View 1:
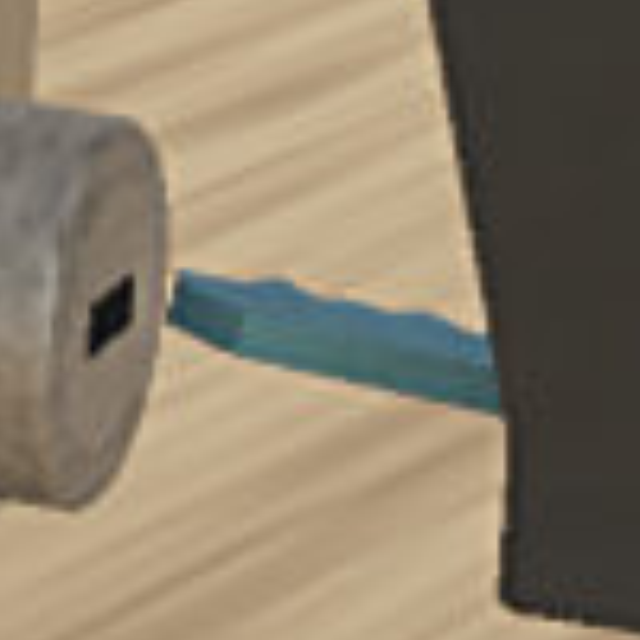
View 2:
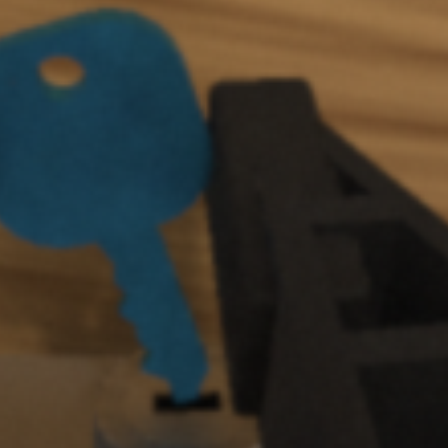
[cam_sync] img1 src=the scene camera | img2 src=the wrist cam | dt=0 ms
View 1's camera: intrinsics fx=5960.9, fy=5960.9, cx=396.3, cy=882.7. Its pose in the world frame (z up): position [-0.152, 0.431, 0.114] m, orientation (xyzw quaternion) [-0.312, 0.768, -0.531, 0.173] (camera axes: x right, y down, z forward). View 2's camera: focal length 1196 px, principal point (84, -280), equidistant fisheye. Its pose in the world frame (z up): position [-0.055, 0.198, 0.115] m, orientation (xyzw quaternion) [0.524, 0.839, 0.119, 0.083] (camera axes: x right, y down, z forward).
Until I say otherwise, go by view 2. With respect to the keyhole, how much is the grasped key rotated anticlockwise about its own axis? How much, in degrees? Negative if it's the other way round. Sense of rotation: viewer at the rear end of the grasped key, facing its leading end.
1
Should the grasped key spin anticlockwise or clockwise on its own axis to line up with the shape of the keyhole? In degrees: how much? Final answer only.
1° clockwise
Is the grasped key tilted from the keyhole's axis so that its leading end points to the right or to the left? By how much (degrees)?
20° right
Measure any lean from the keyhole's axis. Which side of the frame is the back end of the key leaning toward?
Left
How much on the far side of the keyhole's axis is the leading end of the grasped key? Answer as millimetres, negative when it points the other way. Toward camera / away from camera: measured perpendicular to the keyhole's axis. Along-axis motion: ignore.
-1
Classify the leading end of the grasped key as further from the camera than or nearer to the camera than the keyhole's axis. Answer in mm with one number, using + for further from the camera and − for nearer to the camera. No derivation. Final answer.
-1
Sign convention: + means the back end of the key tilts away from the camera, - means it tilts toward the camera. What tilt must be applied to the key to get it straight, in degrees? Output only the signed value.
-9
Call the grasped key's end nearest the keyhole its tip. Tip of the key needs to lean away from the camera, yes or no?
Yes
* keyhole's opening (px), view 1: (109, 315)
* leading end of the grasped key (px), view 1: (172, 296)
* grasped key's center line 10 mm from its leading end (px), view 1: (390, 346)
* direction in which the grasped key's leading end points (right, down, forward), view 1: [-0.97, -0.21, -0.14]
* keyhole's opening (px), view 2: (187, 402)
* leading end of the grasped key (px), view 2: (186, 393)
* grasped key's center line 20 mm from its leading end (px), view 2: (120, 226)
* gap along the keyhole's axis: 3 mm
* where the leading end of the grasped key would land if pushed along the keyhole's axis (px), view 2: (184, 411)
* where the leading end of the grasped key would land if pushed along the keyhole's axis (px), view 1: (113, 288)
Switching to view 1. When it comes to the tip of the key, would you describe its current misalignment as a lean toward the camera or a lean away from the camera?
Toward
